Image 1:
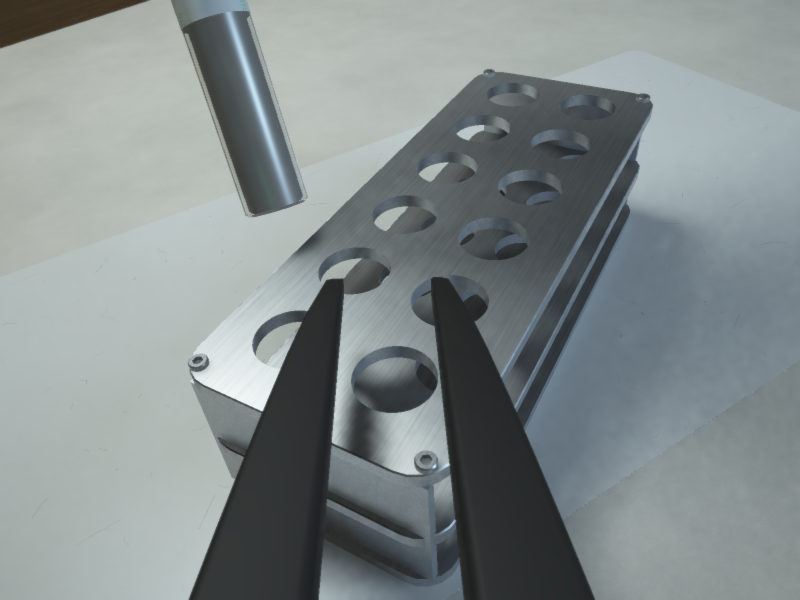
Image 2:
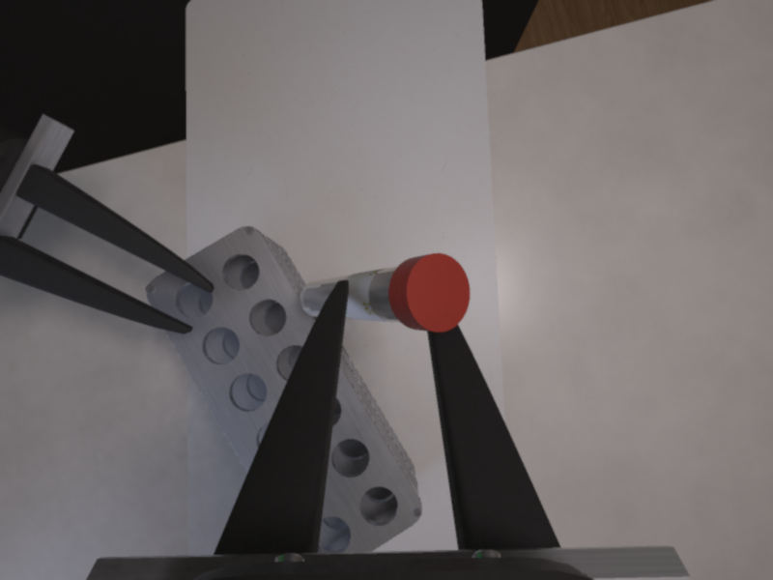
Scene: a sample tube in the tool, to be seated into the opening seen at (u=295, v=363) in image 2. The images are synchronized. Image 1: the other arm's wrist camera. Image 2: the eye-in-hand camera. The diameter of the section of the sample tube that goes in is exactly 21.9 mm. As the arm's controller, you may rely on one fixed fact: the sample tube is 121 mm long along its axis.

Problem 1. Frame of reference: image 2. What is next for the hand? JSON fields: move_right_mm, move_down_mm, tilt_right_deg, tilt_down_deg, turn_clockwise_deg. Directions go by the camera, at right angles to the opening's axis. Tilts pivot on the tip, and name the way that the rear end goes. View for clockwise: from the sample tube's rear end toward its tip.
{"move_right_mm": -15.0, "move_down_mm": 40.0, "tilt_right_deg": -29, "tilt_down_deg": -2, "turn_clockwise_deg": 0}

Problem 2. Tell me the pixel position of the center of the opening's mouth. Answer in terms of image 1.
(404, 213)

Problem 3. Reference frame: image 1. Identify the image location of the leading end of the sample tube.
(277, 208)

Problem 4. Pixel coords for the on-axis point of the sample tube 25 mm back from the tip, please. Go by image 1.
(253, 134)

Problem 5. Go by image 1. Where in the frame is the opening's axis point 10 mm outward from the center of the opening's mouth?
(403, 189)

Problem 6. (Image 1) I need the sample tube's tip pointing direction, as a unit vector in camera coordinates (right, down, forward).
[0.27, 0.93, 0.26]

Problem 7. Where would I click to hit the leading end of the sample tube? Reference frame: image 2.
(317, 298)

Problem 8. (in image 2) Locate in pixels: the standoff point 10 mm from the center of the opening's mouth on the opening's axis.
(291, 365)

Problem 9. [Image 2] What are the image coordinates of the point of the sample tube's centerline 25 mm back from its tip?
(332, 297)

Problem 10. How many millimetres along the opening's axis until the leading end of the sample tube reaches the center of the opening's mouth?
9 mm

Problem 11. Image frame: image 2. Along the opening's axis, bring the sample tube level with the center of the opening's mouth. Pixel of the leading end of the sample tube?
(320, 299)

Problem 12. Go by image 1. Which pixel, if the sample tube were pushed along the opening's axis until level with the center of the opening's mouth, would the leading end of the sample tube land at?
(283, 231)
